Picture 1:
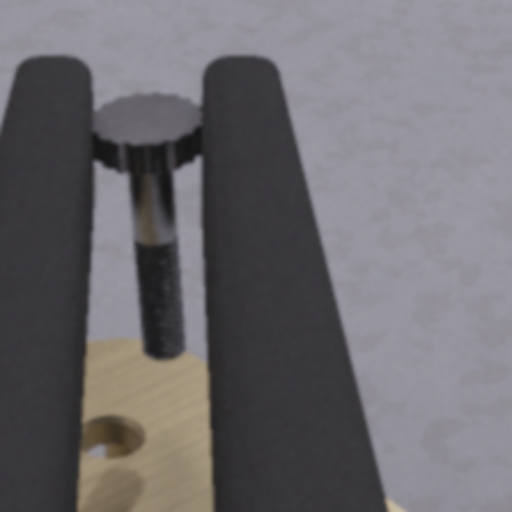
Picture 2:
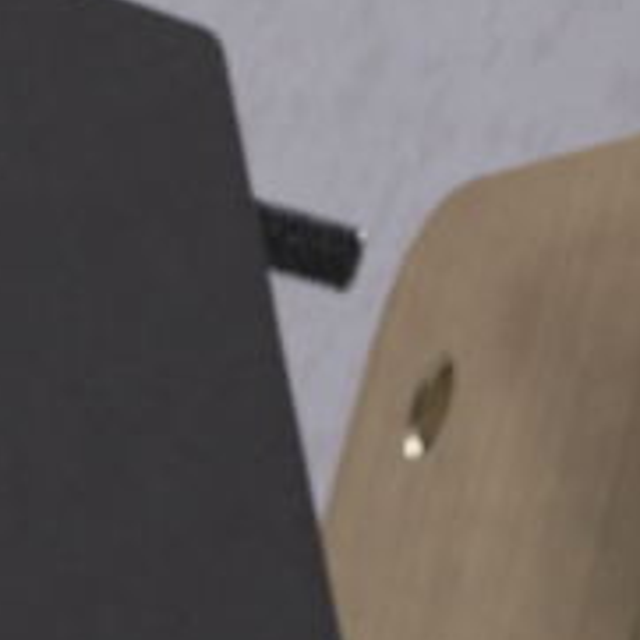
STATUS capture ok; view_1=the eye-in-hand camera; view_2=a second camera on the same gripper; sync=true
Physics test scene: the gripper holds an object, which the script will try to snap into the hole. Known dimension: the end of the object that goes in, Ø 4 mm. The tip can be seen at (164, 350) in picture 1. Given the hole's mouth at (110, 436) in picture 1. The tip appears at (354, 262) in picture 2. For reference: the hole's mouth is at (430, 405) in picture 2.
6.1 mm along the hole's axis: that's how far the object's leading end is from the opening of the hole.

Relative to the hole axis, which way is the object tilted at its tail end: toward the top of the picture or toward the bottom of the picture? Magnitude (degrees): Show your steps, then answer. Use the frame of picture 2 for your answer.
Tip at (354, 262)
10 mm back along its center line: (180, 210)
If it were straight, that would be at (185, 203)
The difference has a component of 7.9 px toward the bottom of the picture
At about 18.52 px/mm, that's 7.9 / 18.52 = 0.4 mm
Its tail end leans asin(0.4 / 10) = 2° that way, so its tip points toward the top of the picture
=> Down, 2 deg
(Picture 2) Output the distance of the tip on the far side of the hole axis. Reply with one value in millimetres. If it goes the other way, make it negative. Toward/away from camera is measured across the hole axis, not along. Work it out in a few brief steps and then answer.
Picture 2: tip at (354, 262), hole at (430, 405)
Picture 1: tip at (164, 350), hole at (110, 436)
Let g be the gap along the axis, d the offset away from picture 2's camera, and s the offset downward in picture 2
s ≈ -6.0 mm
In picture 2 it looks 6.2 mm out along the axis: 0.95 g + 0.33 d + 0.01 s = 6.2
In picture 1 it looks 4.8 mm across the axis (right is positive): -0.46 d - 0.89 s = 4.8
Solving: g = 6.2 mm, d = 1.2 mm
=> +1.2
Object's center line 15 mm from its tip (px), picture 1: (152, 198)
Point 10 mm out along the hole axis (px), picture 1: (109, 340)
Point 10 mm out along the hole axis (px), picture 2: (260, 348)
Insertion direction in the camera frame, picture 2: [0.93, 0.33, 0.16]
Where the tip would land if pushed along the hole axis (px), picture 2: (456, 297)
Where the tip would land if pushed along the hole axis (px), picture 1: (164, 407)
